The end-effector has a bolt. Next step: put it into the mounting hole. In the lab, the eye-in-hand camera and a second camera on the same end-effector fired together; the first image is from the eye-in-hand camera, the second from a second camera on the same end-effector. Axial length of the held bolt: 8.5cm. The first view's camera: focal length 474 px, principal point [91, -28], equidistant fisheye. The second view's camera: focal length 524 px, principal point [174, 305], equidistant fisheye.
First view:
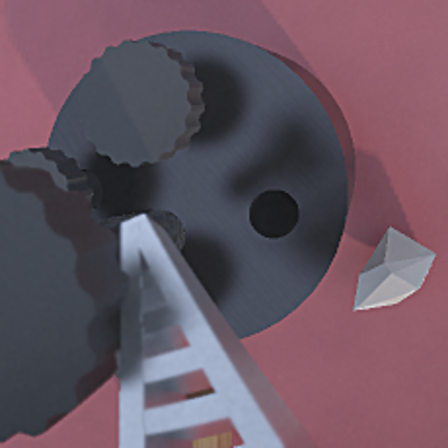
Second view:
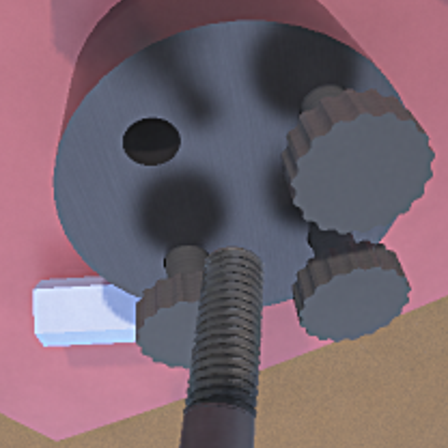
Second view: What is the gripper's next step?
Tilt the bolt's rear end 12° right, pivoting on its tip. Move the bolt 18 mm left and 16 mm toward the camera. Then guide it straight in.
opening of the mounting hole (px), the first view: [273, 214]
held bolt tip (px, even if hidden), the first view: [158, 235]
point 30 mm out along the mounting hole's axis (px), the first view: [250, 239]
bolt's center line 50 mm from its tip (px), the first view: [78, 266]
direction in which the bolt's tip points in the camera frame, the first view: [0.41, 0.38, 0.83]
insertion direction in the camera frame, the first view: [0.55, 0.23, 0.80]
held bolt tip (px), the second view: [234, 265]
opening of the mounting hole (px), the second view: [151, 142]
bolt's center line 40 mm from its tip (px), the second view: [221, 405]
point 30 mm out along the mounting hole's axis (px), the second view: [155, 207]
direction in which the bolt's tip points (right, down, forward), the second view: [0.14, -0.80, 0.59]
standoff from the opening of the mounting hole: 39 mm
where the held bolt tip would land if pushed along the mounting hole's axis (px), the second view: [216, 175]
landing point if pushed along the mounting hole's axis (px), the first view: [207, 207]
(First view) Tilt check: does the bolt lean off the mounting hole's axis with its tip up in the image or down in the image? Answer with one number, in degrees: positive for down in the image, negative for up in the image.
8
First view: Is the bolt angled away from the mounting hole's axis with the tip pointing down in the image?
yes
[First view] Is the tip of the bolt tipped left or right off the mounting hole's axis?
left
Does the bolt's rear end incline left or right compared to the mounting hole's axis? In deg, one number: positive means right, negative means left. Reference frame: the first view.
9
